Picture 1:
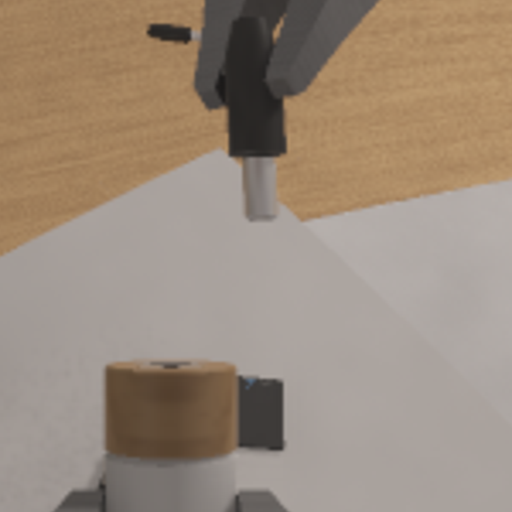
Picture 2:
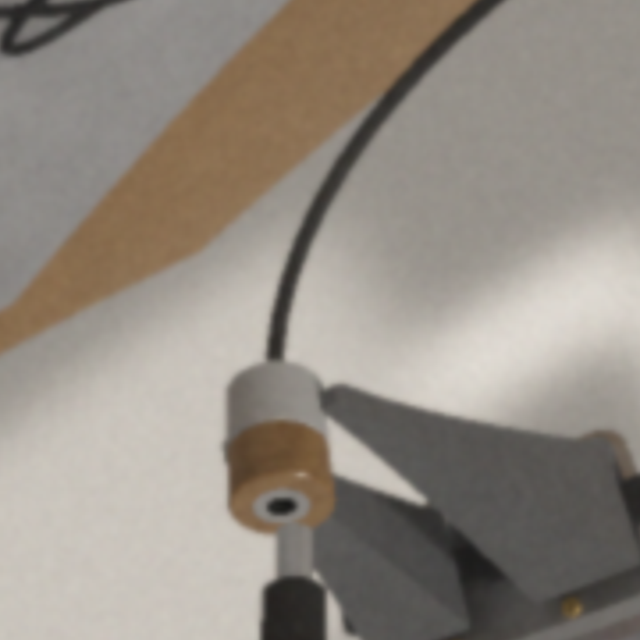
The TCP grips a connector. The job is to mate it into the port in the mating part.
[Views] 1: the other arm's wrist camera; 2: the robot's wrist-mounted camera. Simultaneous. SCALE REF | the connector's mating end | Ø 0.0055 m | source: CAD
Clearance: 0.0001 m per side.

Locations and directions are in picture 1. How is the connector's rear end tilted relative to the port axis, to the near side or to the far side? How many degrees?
far side, 2°
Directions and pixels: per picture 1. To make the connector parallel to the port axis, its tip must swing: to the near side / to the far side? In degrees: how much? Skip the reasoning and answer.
far side, 2°
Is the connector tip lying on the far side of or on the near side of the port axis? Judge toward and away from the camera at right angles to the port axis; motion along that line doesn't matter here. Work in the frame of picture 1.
far side
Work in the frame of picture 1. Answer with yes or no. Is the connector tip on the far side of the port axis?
yes
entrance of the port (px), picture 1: (170, 364)
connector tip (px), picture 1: (261, 221)
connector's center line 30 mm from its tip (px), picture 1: (251, 41)
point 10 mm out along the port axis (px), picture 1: (170, 294)
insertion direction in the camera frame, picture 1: [0.00, 0.99, 0.16]
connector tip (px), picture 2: (294, 529)
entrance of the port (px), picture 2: (281, 506)
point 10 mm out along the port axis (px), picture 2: (284, 553)
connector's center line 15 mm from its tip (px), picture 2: (293, 617)
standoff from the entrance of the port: 22 mm
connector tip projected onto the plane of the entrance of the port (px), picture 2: (286, 418)
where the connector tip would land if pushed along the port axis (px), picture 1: (261, 355)
